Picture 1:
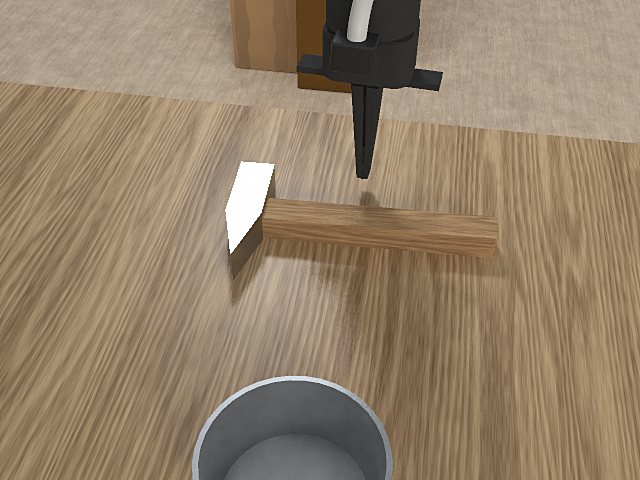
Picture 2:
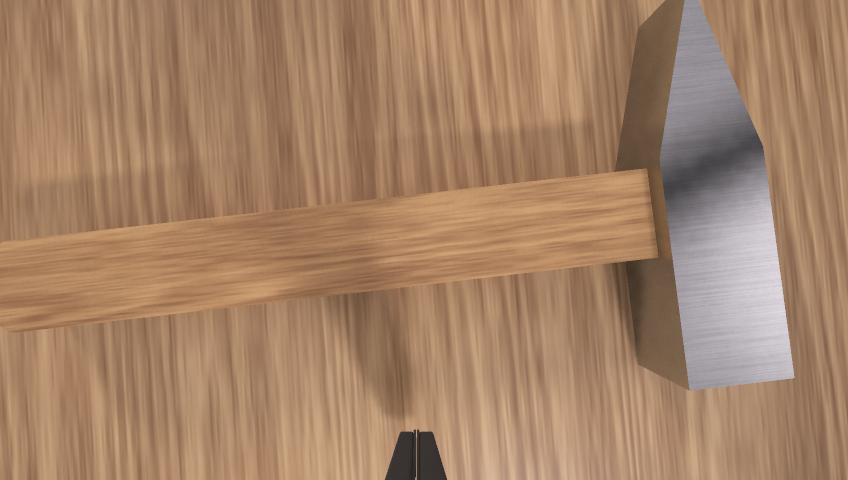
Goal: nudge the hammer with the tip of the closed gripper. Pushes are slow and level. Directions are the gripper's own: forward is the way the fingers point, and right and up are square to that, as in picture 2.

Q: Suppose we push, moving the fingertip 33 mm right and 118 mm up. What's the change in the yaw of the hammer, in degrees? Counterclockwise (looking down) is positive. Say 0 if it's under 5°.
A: -52
